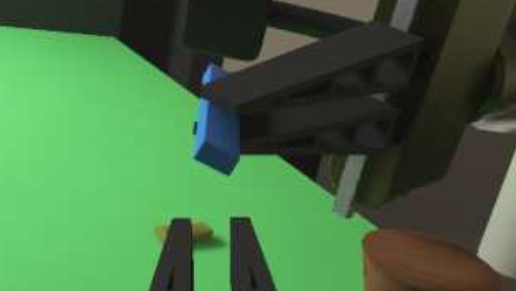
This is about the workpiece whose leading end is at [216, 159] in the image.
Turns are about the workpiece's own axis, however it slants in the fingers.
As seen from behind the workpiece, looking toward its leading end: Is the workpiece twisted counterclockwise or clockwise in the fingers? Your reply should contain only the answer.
counterclockwise
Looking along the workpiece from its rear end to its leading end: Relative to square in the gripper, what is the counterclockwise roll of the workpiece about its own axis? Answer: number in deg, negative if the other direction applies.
18
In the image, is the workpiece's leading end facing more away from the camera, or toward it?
toward
